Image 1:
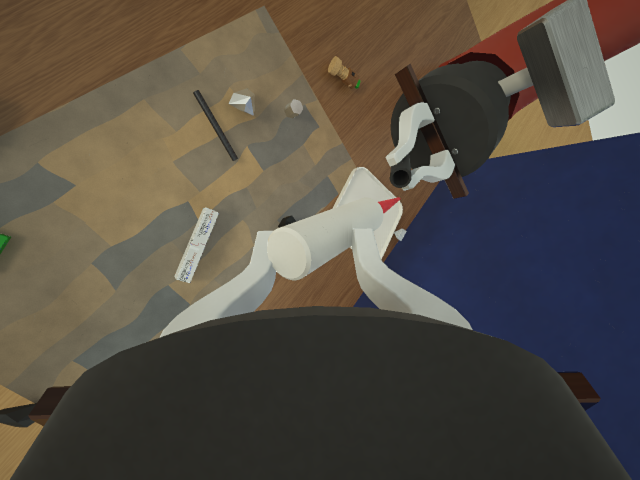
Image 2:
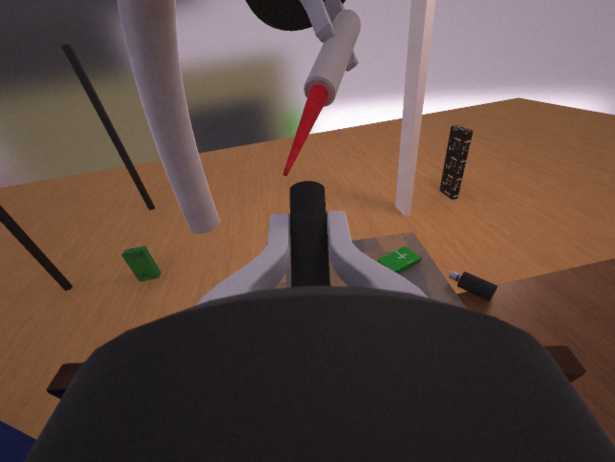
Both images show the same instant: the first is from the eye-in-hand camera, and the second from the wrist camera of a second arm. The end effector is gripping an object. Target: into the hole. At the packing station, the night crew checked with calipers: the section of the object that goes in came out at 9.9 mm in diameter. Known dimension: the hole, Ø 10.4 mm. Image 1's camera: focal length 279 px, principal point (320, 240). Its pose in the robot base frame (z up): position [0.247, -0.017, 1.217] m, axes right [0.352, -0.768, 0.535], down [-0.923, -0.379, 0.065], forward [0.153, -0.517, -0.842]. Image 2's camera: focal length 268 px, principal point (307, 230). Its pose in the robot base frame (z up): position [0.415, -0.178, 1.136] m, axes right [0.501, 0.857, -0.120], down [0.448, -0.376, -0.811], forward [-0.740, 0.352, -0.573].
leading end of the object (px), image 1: (398, 198)
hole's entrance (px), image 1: (400, 177)
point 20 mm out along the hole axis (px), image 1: (400, 188)
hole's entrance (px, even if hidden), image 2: (307, 188)
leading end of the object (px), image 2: (285, 174)
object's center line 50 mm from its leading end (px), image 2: (317, 97)
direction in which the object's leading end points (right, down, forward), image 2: [-0.29, 0.86, -0.42]
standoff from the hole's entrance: 10 mm
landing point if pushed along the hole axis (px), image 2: (285, 195)
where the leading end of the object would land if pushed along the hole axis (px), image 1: (399, 193)

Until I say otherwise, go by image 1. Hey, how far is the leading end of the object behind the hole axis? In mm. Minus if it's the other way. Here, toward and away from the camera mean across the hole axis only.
10

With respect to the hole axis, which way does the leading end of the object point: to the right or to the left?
right

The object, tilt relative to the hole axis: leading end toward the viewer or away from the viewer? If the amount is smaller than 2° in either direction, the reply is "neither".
away

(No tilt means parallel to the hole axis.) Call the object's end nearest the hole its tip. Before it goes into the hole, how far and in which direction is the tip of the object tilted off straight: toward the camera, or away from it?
13° away from the camera

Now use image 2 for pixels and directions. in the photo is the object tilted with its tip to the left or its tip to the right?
left
